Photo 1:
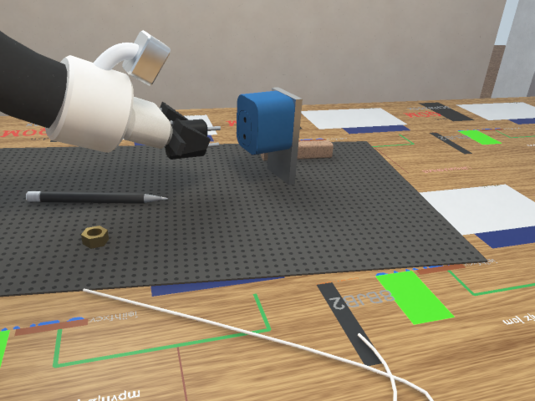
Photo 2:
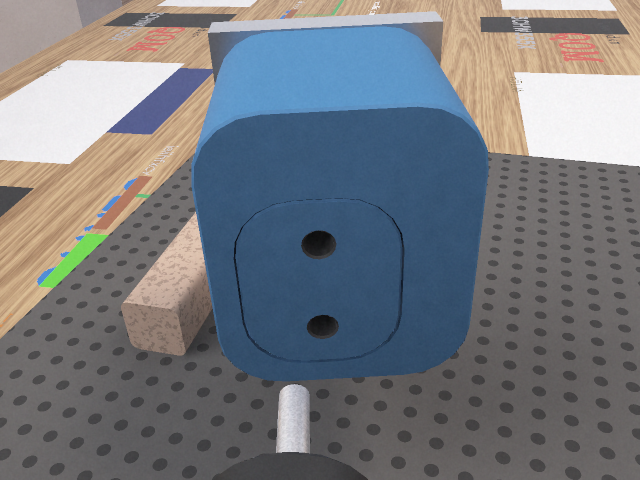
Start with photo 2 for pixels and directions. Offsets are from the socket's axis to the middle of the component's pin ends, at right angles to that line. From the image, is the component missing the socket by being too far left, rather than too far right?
Yes
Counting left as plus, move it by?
-5.4 mm
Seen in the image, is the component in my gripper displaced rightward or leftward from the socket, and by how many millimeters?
Leftward, 5.4 mm
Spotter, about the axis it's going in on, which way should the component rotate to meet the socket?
Counterclockwise
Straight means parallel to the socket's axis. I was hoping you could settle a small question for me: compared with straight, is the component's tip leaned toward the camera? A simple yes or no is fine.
No
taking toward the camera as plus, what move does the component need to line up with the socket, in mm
+7.4 mm
